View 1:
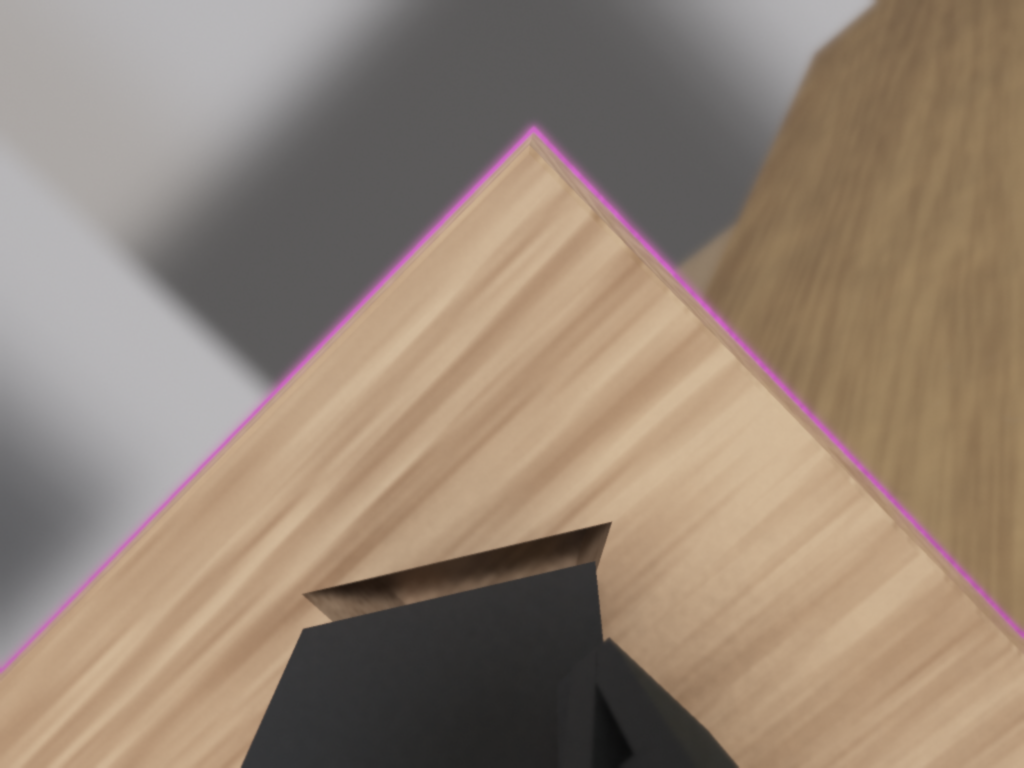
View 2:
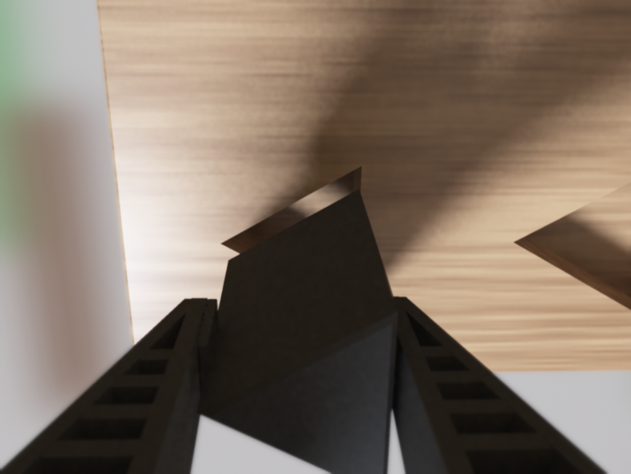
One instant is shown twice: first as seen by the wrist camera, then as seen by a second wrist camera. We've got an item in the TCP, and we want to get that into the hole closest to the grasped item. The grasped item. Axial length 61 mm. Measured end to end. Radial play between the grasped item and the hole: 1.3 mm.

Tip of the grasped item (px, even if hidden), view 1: (471, 667)
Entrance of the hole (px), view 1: (479, 640)
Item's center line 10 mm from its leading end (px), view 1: (465, 713)
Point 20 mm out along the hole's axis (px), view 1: (468, 729)
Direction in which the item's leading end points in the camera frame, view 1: [0.03, -0.26, 0.96]
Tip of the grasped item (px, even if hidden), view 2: (313, 258)
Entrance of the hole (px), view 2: (312, 243)
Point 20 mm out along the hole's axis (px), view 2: (315, 277)
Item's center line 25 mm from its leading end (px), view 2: (318, 306)
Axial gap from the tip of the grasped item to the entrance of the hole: 7.7 mm
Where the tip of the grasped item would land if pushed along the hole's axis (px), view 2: (312, 245)
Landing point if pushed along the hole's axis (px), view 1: (475, 636)
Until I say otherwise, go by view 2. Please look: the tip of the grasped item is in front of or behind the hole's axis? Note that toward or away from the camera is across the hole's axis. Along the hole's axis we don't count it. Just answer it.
Behind
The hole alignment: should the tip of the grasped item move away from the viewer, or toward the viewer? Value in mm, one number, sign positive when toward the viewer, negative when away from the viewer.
0.7
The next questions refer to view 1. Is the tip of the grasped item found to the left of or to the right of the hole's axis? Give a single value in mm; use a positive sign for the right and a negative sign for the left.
-0.6
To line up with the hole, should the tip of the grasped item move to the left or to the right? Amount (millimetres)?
0.6 mm right
